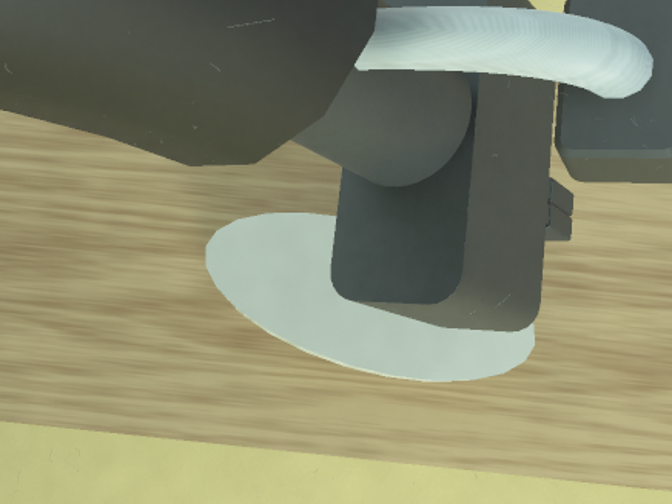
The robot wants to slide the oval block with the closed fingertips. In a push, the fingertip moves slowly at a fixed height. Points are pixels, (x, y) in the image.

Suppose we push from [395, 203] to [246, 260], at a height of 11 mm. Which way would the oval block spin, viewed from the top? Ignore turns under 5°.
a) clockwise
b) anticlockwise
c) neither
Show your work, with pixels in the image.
In the image, it goes mostly left.
The center of mass is at [365, 298].
The push's line passes above the center of mass.
Pushing left, above the center of mass, turns it counterclockwise.
Answer: b
